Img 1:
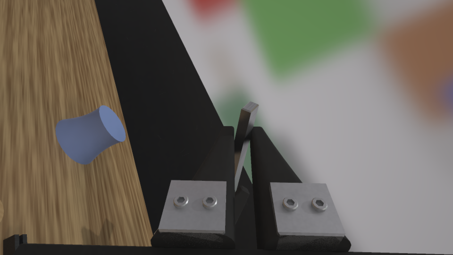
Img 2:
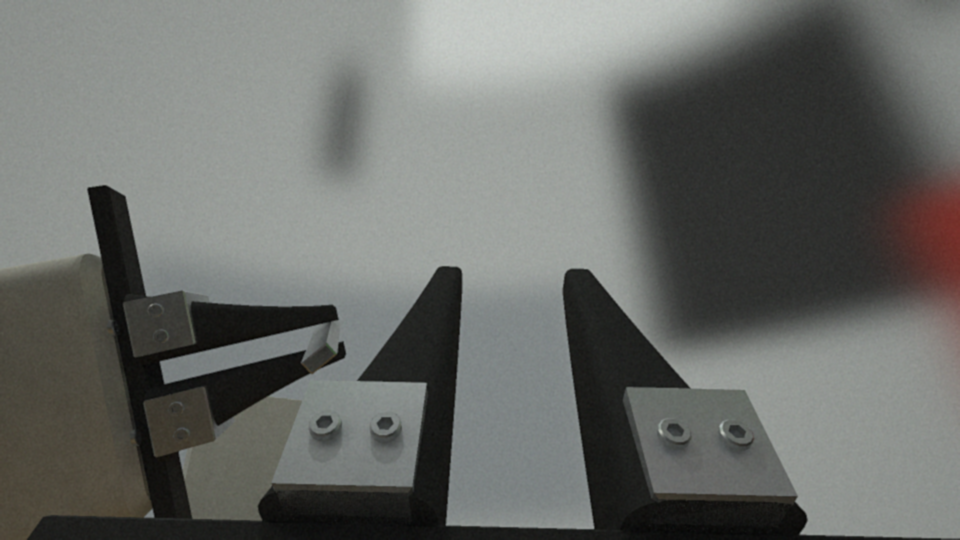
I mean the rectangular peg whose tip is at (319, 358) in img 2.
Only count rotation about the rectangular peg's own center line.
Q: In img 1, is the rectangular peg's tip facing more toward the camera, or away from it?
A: Away
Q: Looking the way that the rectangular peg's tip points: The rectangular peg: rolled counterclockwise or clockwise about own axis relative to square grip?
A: Clockwise
